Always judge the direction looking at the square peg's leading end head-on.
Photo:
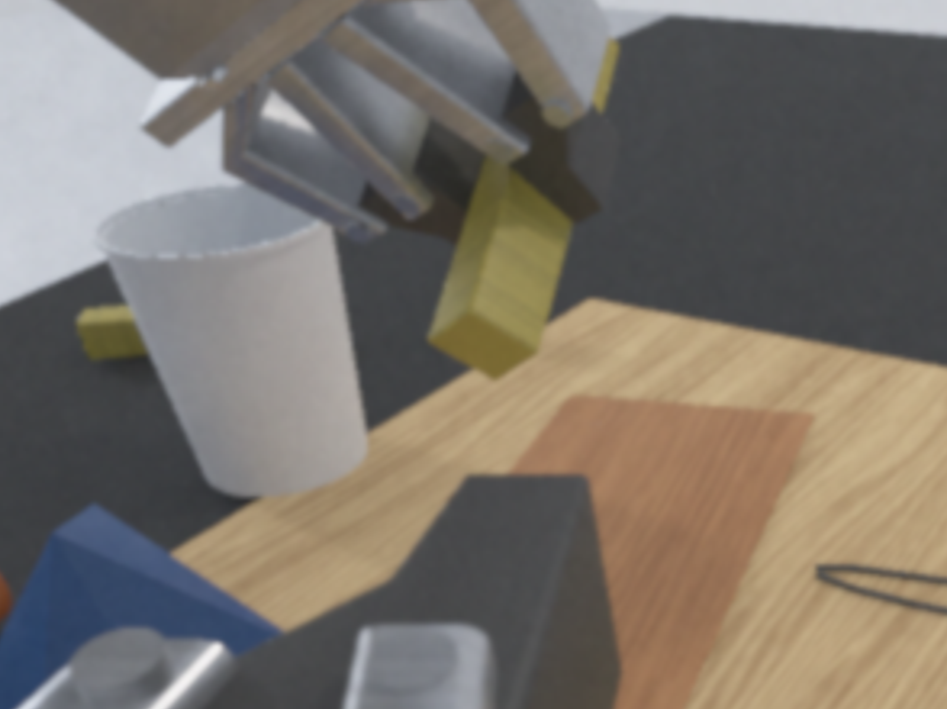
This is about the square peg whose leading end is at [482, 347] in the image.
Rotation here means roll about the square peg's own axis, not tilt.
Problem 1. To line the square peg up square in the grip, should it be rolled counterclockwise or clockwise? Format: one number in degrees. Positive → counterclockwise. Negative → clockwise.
-8
